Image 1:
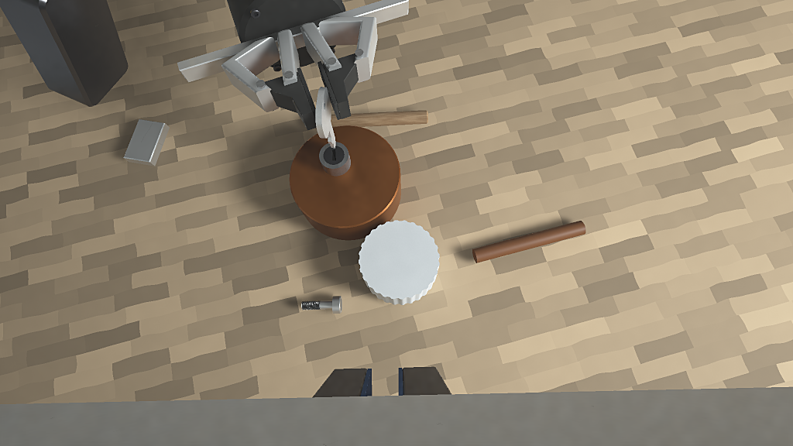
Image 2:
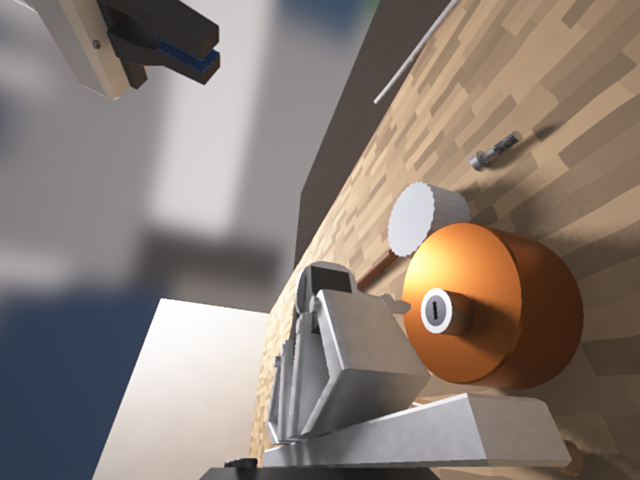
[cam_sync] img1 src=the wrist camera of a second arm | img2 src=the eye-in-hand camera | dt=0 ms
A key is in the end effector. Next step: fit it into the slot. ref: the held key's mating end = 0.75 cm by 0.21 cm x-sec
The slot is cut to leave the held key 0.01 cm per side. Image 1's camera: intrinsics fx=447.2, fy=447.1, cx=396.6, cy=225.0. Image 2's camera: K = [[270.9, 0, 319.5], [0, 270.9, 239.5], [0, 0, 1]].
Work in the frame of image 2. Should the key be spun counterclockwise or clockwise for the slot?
Counterclockwise
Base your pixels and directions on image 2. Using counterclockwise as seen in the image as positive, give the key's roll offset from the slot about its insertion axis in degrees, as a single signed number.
-9
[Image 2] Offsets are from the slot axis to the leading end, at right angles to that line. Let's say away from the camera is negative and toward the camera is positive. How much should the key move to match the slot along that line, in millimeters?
+1.7 mm
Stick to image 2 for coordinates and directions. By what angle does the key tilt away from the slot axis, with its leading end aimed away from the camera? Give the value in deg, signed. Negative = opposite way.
-1
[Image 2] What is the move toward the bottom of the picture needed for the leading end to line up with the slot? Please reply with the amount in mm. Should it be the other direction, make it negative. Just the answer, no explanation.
-0.3
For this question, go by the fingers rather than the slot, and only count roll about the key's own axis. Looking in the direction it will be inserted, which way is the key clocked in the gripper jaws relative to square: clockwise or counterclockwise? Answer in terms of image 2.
Clockwise
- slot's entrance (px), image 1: (333, 155)
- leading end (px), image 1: (333, 146)
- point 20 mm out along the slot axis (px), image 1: (328, 139)
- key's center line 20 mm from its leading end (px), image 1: (328, 129)
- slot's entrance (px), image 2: (435, 310)
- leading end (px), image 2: (409, 306)
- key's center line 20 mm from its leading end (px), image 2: (366, 299)
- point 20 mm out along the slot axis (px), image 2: (394, 303)
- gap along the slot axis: 11.8 mm
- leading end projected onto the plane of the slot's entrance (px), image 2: (432, 310)
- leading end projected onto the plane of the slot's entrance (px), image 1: (336, 155)
